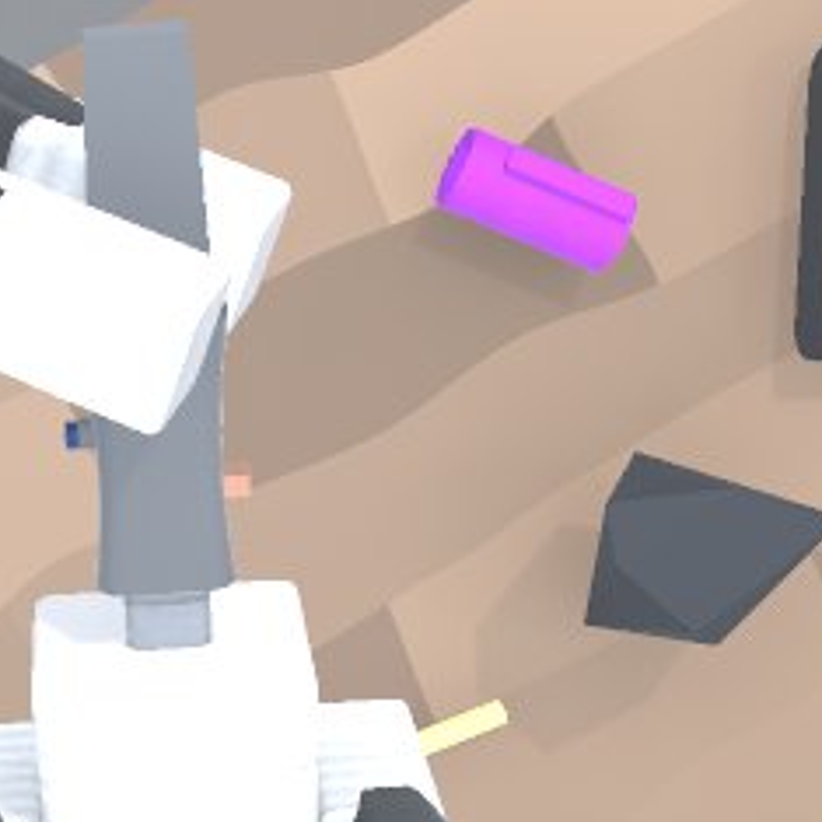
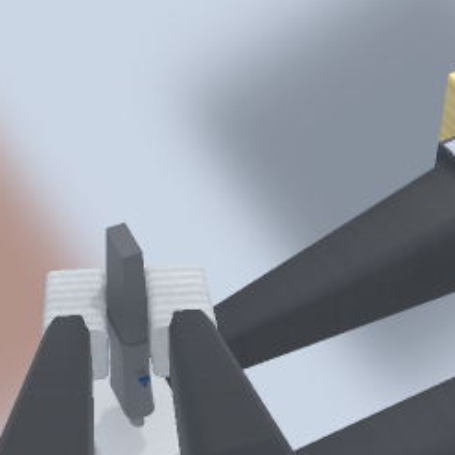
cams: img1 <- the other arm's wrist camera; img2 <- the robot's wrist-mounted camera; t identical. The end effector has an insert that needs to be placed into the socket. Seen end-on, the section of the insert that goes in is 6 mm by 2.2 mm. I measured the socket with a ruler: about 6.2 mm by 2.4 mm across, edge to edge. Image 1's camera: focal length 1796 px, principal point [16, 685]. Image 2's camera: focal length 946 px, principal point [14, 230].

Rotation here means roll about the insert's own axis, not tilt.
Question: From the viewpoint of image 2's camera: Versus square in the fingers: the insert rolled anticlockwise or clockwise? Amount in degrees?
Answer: anticlockwise, 20°

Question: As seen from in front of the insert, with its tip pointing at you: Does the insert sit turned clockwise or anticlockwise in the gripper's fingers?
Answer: clockwise
